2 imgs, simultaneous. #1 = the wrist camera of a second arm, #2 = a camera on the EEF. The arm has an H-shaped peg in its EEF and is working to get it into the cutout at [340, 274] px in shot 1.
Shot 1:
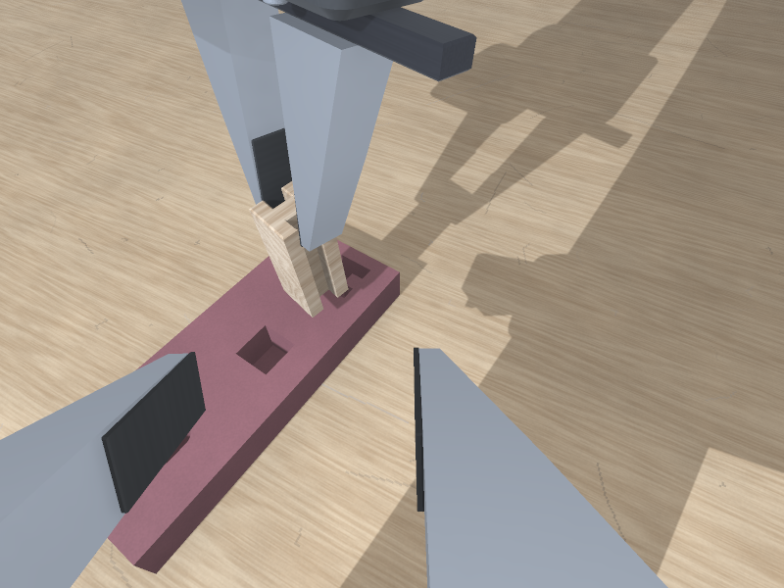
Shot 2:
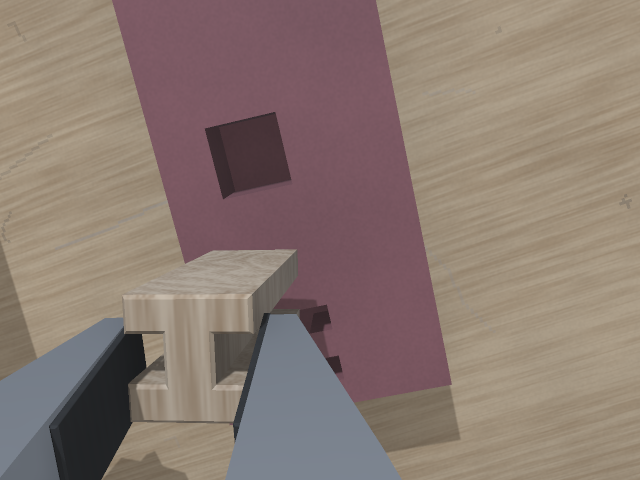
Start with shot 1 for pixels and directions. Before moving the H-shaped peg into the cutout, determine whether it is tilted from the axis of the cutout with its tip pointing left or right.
right

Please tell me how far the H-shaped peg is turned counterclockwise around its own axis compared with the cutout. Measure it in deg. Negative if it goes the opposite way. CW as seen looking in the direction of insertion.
-11

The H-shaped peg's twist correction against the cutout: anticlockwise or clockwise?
The twist correction is anticlockwise.

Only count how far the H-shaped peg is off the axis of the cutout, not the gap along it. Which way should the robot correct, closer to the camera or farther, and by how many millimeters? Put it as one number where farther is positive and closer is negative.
+15 mm

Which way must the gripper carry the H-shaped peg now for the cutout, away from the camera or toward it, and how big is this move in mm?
Away from the camera, 15 mm.

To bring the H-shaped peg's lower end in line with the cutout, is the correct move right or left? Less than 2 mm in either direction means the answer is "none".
right

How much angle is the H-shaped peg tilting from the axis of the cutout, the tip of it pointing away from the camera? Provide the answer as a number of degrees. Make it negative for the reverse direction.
5

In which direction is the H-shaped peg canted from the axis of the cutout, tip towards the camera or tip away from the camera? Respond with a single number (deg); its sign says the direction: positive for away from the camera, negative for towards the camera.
5
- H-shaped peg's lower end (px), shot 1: (316, 290)
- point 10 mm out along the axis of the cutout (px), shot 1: (338, 258)
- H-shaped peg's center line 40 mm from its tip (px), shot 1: (293, 221)
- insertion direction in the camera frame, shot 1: [0.01, 0.62, 0.78]
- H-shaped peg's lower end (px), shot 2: (256, 291)
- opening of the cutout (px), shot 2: (296, 349)
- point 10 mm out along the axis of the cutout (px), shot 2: (292, 367)
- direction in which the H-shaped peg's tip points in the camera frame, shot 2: [0.10, -0.12, 0.99]
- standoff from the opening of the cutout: 10 mm
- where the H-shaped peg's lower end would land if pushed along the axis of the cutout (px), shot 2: (263, 279)
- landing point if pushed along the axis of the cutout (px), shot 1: (319, 305)

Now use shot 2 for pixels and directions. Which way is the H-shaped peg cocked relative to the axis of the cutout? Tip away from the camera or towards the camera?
away

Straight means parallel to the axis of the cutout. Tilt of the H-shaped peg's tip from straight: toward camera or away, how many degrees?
Away, 4°

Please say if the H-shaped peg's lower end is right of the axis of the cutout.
no

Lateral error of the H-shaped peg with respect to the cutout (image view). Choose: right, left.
Left
